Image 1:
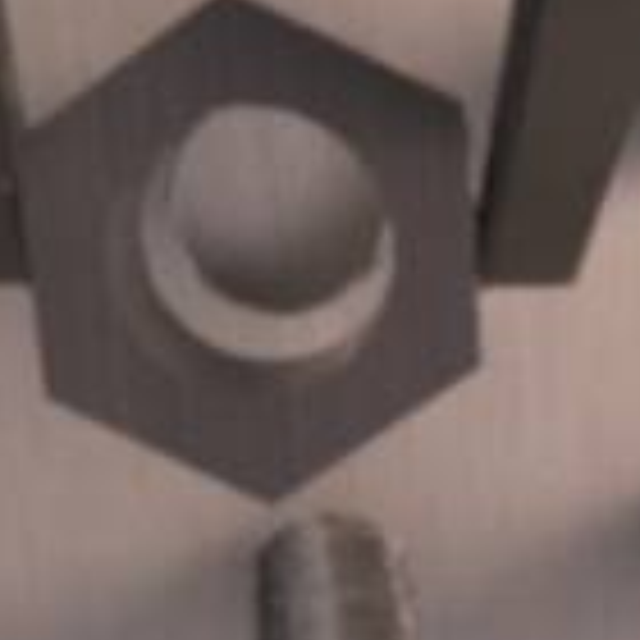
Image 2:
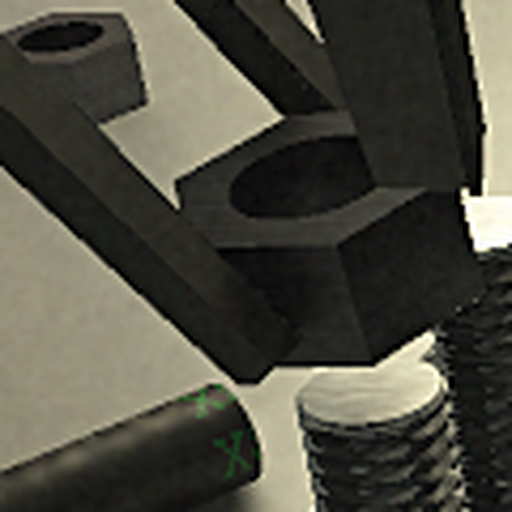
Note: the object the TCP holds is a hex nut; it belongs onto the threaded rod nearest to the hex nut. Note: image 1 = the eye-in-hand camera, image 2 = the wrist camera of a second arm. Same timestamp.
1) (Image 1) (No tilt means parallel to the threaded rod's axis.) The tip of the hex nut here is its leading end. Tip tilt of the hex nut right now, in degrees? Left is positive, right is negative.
-6°

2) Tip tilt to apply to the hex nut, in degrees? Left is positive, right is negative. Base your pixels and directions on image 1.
+6°

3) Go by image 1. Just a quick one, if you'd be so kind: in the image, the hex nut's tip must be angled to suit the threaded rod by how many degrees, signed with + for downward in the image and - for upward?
-3°

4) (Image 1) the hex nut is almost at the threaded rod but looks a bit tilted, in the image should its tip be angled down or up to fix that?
its tip should be angled up.

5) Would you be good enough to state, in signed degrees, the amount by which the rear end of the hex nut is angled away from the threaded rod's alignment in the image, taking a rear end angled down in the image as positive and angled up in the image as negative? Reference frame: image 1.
-3°

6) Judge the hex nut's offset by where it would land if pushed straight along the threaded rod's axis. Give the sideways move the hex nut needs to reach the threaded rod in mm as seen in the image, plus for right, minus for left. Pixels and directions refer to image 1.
+1 mm

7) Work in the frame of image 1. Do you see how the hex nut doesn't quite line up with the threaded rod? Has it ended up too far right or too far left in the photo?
It's ended up too far left.

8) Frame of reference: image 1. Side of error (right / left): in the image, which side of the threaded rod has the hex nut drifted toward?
Left
